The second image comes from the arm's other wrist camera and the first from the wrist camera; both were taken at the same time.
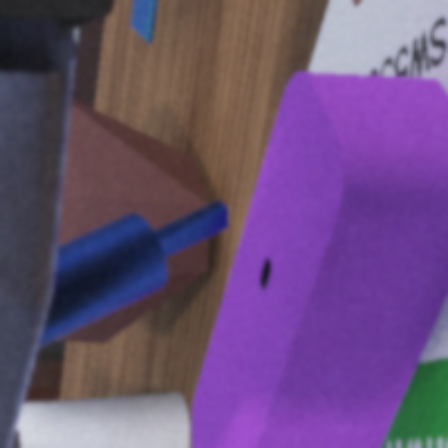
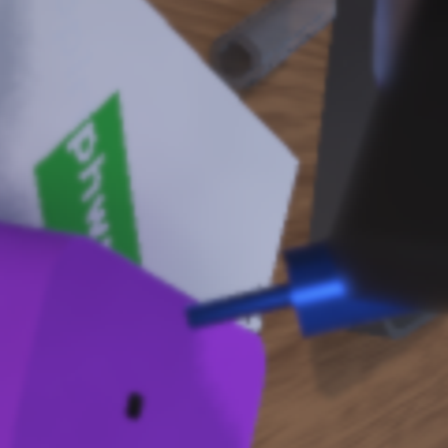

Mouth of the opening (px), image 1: (265, 273)
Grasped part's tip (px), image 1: (223, 213)
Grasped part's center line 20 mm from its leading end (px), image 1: (99, 272)
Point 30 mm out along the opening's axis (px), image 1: (71, 264)
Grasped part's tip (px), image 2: (187, 318)
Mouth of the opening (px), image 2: (134, 406)
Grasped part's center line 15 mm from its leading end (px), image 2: (310, 290)
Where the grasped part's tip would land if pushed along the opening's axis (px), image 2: (94, 301)
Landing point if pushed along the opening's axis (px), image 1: (314, 218)
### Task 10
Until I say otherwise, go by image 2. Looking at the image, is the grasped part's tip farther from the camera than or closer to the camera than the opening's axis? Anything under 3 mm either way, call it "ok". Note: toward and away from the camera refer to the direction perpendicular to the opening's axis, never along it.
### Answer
Closer
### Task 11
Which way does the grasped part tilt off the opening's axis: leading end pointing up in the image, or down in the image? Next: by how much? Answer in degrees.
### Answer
Down, 23.9°
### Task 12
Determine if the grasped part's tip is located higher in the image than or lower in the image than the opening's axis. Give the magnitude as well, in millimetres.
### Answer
Higher, 12 mm
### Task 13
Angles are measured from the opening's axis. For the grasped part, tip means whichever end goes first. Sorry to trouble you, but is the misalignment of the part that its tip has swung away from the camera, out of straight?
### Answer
No
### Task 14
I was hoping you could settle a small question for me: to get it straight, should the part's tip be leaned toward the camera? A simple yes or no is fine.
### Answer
No
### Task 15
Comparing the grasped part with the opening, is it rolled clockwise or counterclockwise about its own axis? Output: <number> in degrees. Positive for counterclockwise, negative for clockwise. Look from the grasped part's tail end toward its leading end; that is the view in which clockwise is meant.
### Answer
2.6
